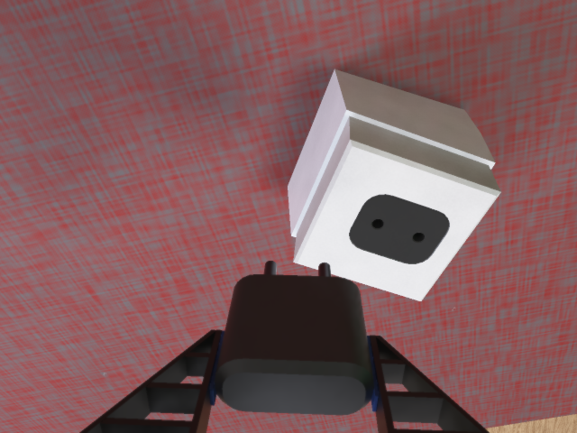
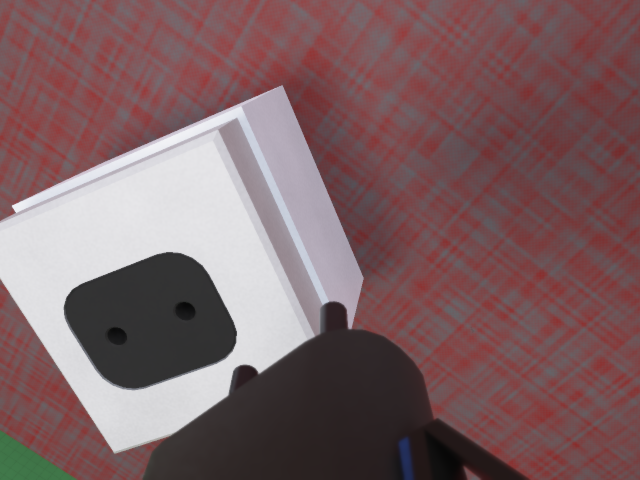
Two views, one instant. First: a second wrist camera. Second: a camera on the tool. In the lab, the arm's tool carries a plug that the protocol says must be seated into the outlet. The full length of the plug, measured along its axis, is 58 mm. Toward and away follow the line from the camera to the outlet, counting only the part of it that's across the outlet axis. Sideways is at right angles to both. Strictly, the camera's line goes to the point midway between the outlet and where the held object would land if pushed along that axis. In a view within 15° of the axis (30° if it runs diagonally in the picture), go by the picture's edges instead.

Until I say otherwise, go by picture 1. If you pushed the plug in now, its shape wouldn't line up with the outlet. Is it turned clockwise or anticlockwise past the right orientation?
It's turned anticlockwise past it.
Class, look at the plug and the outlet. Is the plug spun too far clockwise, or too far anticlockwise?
anticlockwise
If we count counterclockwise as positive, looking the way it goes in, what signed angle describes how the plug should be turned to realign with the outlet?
-18°
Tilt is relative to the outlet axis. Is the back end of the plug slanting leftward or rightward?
It slants rightward.
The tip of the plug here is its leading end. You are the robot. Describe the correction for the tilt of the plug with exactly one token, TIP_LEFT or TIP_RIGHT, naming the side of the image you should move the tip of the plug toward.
TIP_RIGHT
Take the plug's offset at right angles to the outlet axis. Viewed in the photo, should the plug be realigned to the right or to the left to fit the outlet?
Right
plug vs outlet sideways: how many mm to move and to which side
39.2 mm, right
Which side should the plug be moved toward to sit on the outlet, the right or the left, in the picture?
right
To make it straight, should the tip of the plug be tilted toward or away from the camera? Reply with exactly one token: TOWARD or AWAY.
TOWARD
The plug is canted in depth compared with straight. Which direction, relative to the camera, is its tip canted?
Away from the camera
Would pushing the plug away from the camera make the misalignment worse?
No
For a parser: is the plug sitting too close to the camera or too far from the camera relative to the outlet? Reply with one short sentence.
It is too close to the camera.
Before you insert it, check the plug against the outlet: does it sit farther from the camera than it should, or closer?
Closer
